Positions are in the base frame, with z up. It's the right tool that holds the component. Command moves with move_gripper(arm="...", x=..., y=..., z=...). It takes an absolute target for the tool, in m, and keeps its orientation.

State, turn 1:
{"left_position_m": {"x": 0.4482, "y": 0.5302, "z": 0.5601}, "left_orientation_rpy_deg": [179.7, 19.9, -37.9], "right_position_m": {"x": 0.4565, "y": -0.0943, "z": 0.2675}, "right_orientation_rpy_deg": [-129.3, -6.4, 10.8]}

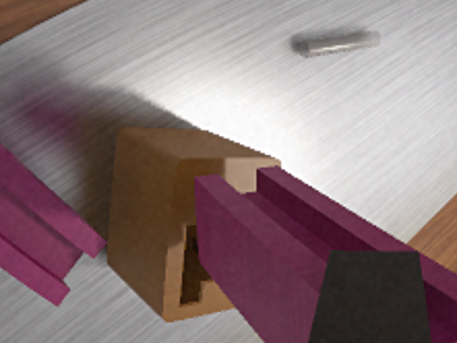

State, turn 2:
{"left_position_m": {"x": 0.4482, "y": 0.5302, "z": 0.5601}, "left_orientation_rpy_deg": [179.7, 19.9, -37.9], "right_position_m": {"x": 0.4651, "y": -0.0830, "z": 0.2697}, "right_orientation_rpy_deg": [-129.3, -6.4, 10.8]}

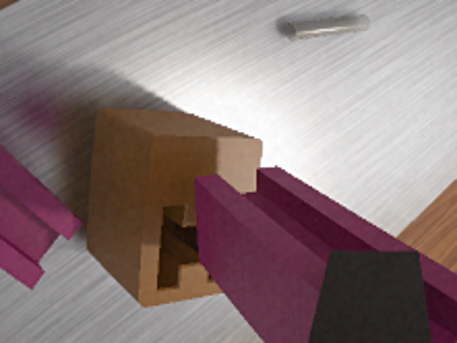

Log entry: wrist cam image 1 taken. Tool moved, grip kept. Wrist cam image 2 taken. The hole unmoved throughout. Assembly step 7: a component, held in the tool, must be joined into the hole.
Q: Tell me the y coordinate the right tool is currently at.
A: -0.0830
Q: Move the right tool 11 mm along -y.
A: move_gripper(arm="right", x=0.4651, y=-0.0940, z=0.2697)
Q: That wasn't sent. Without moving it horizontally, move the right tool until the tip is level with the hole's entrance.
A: move_gripper(arm="right", x=0.4651, y=-0.0830, z=0.2534)
